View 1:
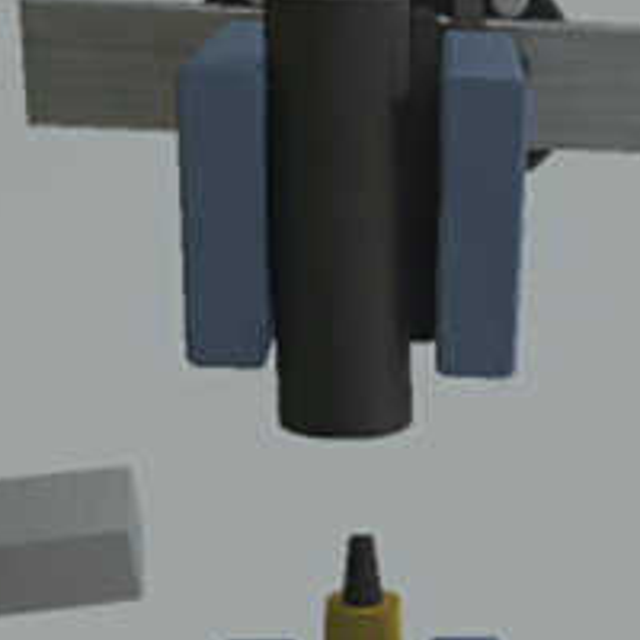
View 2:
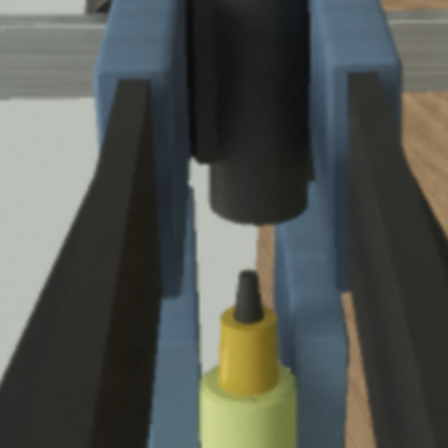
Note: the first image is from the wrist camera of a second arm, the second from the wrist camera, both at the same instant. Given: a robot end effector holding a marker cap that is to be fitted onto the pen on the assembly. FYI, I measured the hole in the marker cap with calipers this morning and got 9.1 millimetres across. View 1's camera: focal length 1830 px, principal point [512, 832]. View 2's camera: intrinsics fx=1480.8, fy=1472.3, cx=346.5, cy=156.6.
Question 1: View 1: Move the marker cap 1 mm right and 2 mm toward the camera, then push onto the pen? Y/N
Yes. It's already straight, so go ahead.
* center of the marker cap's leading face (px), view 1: [345, 424]
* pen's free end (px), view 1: [361, 537]
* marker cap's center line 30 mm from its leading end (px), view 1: [337, 71]
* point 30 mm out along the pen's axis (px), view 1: [354, 204]
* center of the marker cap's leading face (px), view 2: [258, 205]
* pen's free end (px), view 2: [248, 273]
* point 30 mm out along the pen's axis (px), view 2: [247, 51]
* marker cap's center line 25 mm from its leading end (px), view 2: [258, 13]
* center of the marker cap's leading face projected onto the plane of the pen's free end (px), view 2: [259, 279]
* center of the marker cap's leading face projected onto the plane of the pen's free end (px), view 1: [347, 532]
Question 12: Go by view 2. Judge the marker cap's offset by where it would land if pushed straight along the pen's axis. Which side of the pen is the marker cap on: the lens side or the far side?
the lens side
